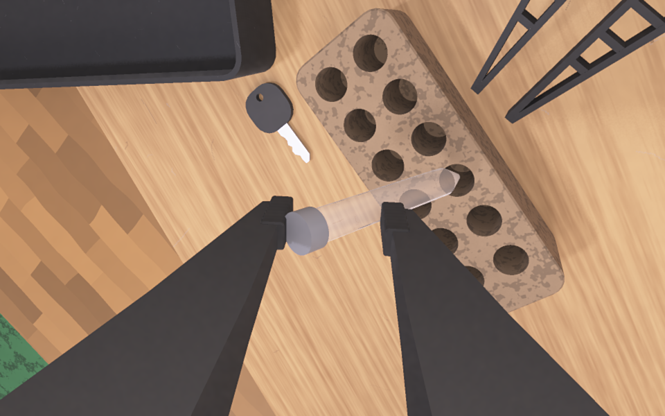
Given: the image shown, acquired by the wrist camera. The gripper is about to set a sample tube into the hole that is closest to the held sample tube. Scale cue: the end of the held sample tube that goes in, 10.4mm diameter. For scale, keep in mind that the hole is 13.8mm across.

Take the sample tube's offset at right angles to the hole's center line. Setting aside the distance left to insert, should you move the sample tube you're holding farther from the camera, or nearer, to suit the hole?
Farther

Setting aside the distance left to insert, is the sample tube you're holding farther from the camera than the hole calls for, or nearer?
Nearer

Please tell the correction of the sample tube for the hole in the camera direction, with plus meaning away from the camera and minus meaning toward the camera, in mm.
+4 mm

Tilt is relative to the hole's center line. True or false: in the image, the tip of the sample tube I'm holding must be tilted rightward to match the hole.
False

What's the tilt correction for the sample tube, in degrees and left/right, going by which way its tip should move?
28° left

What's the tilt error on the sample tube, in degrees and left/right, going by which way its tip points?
28° right
